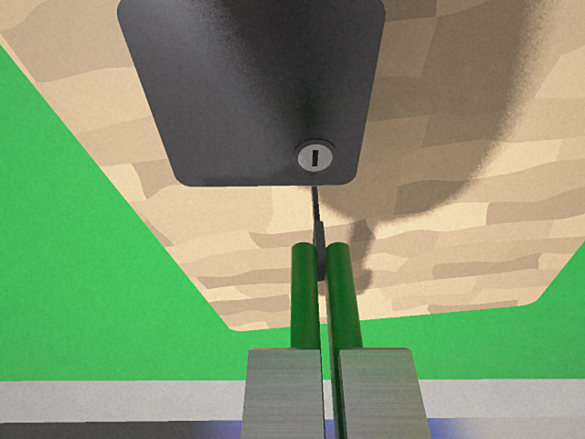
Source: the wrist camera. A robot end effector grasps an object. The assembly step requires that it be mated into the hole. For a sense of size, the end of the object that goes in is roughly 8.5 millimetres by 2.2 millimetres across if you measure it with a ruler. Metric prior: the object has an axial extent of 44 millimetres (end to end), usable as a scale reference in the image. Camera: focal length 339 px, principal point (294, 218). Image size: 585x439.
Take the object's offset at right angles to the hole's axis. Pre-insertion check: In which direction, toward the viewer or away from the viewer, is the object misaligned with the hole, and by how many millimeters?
Away from the viewer, 14.4 mm
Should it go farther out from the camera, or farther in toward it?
Farther in toward the camera, 14.4 mm.
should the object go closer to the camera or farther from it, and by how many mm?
closer to the camera, 14.4 mm
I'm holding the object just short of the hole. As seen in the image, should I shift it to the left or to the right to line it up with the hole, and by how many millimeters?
To the right, 1.7 mm
